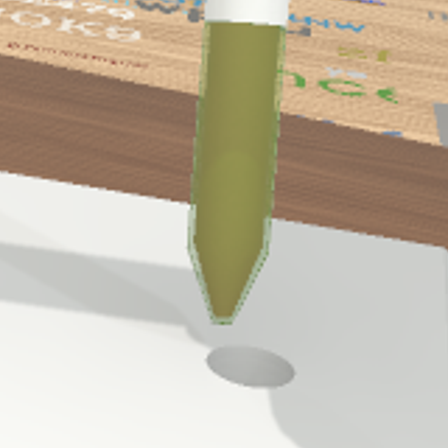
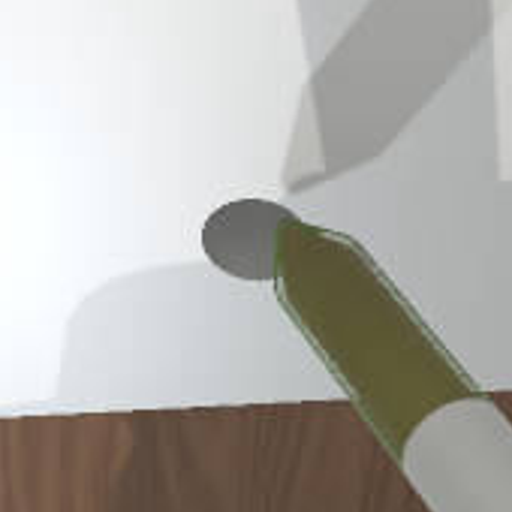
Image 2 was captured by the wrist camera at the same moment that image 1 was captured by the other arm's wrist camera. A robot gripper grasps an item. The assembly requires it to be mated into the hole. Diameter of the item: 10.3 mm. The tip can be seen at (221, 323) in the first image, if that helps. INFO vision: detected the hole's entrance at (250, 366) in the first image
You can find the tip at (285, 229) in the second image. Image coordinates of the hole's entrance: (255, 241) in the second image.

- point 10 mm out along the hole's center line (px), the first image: (263, 295)
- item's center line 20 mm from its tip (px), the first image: (234, 165)
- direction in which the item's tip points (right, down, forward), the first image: [-0.07, 1.00, 0.07]
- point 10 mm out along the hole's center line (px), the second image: (260, 303)
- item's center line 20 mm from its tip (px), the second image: (369, 336)
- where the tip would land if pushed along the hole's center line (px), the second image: (283, 207)
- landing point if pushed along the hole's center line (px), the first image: (217, 348)
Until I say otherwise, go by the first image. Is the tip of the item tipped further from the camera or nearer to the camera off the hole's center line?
nearer
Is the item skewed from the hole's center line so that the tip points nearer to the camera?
yes
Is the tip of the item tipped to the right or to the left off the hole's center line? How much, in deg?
5.7 degrees right
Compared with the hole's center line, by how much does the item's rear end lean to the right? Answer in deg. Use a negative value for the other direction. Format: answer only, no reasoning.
-5.7
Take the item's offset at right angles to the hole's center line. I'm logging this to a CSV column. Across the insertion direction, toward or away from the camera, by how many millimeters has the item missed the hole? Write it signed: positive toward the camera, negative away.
-3.2
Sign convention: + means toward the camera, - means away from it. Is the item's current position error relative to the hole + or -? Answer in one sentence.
The error is -.
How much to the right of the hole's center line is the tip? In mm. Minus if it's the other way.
-4.5
